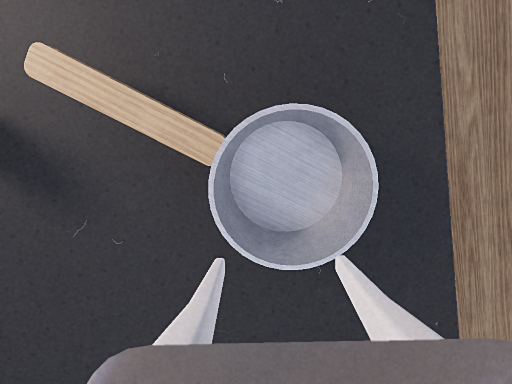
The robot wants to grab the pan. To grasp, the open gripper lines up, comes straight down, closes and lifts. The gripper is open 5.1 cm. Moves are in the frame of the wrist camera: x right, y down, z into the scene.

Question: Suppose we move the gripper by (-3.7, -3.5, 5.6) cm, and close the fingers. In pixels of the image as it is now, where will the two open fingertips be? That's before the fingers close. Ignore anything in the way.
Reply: (176, 190) and (255, 188)

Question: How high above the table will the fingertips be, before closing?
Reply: 6.1 cm

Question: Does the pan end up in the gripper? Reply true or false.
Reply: false
